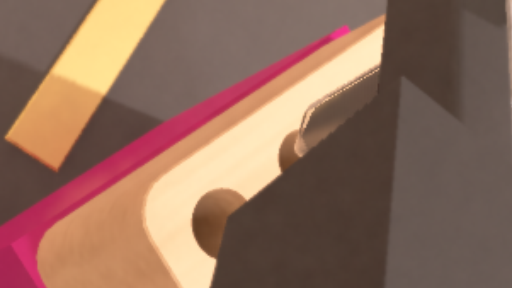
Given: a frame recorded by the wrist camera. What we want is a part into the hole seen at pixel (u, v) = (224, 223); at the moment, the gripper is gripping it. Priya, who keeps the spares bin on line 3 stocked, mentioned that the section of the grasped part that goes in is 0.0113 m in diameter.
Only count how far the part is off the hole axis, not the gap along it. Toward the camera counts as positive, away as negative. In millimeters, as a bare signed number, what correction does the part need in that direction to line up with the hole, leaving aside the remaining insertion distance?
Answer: 4.3

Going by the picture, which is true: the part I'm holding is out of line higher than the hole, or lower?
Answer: higher

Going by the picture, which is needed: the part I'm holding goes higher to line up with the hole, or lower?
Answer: lower
